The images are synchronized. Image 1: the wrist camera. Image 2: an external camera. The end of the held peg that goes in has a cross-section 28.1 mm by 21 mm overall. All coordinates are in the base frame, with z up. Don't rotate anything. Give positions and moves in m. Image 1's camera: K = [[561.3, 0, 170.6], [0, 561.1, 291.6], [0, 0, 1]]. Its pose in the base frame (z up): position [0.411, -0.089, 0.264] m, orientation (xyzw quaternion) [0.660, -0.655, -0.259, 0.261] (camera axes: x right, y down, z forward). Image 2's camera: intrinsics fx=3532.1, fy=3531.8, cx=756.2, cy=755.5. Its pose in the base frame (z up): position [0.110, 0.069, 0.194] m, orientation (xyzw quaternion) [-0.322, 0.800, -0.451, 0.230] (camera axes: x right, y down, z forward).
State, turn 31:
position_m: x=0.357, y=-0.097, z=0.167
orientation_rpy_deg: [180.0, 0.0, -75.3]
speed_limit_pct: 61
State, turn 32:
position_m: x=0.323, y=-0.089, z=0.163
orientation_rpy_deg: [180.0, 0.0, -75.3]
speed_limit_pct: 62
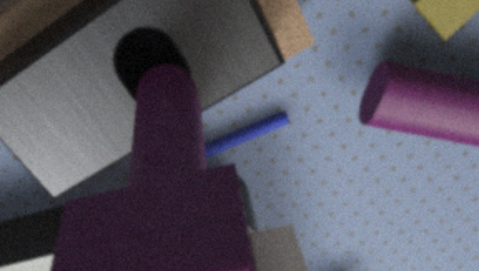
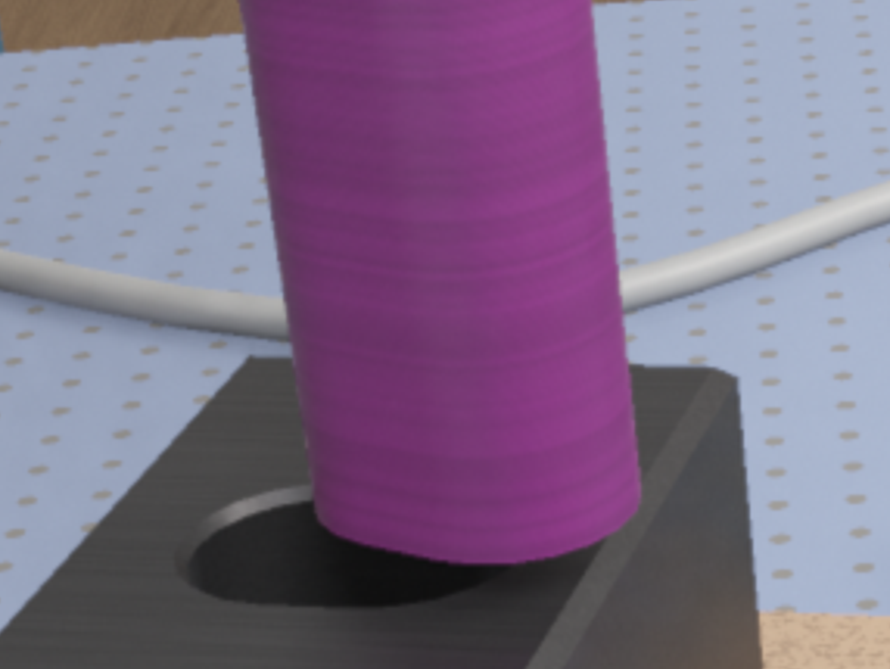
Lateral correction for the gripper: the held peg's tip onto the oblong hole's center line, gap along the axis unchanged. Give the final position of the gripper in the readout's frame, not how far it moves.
x=0.333, y=-0.083, z=0.163
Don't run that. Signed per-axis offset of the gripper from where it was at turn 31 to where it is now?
x=-0.034, y=0.008, z=-0.004
